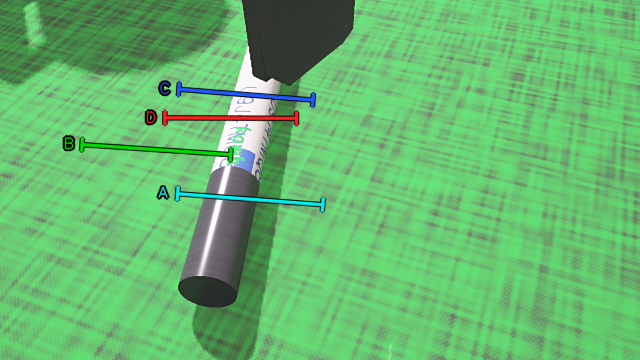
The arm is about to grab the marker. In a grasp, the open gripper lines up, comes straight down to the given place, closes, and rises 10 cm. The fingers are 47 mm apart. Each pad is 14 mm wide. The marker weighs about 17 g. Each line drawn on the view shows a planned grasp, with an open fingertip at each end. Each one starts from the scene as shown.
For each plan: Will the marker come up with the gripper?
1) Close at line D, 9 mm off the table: Yes
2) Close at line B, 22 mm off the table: No
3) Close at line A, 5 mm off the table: Yes
